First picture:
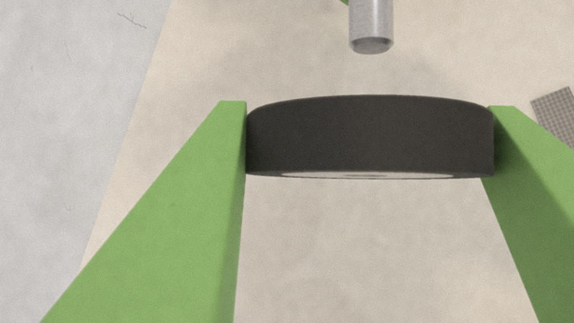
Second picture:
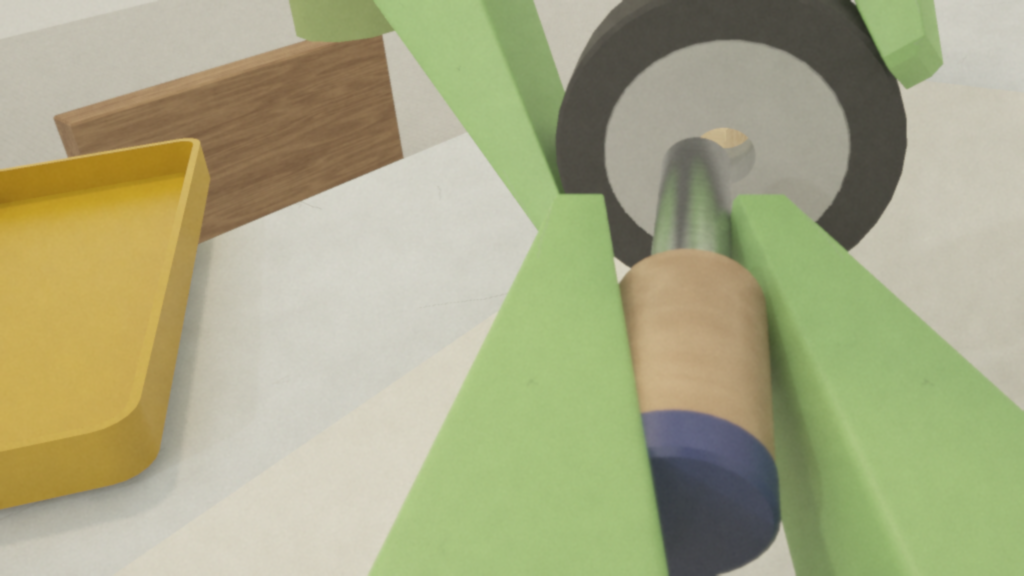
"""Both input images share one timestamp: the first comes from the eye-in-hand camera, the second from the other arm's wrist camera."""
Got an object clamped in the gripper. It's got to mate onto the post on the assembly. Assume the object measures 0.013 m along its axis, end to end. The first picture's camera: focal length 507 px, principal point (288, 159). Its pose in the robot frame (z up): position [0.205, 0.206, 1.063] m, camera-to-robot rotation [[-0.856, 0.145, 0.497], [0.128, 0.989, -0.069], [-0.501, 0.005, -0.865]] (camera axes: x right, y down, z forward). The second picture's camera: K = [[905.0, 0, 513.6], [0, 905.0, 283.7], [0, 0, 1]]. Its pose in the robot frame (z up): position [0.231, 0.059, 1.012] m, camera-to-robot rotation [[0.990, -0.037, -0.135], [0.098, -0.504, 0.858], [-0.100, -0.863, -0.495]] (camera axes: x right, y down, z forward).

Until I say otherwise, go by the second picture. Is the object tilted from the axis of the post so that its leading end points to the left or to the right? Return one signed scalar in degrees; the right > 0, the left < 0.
-2

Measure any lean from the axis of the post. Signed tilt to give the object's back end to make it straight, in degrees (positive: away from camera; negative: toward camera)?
-2°

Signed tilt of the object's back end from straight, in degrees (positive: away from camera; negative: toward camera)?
+2°

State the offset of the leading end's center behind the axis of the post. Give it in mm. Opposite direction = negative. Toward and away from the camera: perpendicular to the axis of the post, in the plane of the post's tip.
6

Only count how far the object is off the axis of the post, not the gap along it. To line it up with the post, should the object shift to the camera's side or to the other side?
the camera's side

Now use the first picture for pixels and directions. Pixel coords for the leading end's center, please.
(365, 116)

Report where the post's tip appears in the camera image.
(371, 48)

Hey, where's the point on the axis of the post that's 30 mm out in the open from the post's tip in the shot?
(371, 191)

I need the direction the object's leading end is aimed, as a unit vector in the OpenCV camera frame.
[0.02, -1.00, 0.07]

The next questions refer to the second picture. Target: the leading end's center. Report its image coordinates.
(723, 157)

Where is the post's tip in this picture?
(695, 164)

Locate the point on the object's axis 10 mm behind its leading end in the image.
(724, 129)

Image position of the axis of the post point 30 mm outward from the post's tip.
(700, 74)

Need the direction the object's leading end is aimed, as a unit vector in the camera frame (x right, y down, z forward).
[-0.21, 0.56, -0.80]

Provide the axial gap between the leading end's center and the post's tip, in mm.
13 mm

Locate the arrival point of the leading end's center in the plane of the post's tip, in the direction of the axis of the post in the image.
(722, 201)

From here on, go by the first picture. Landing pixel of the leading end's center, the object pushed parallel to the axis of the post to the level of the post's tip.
(365, 59)
